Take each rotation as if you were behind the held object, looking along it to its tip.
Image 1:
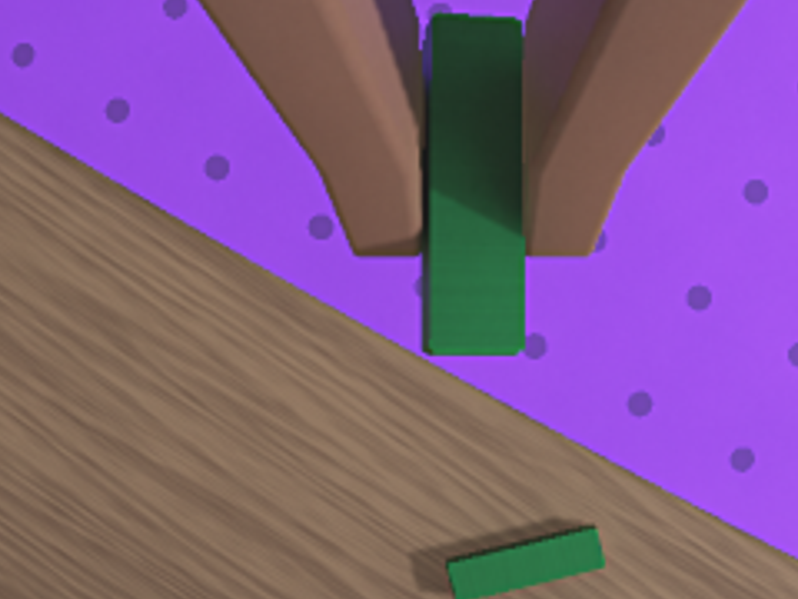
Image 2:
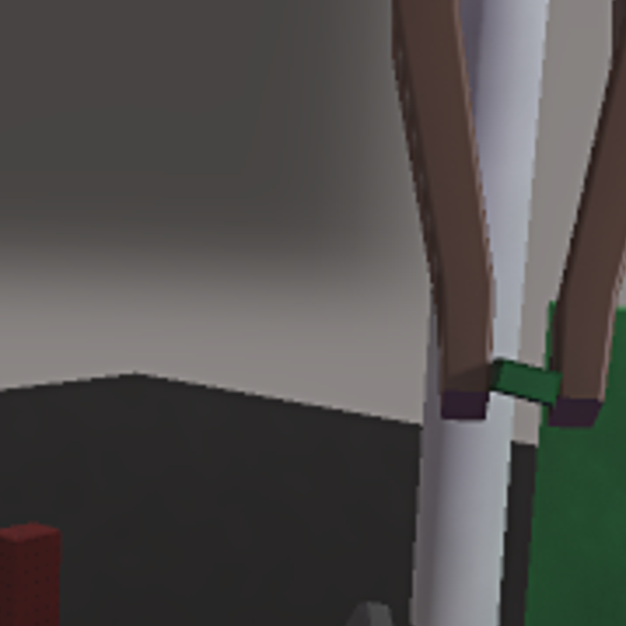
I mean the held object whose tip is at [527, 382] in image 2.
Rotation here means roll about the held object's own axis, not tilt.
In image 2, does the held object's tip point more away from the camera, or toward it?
toward
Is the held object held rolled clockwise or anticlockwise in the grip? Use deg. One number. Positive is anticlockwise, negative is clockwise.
12
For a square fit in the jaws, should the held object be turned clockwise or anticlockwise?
clockwise
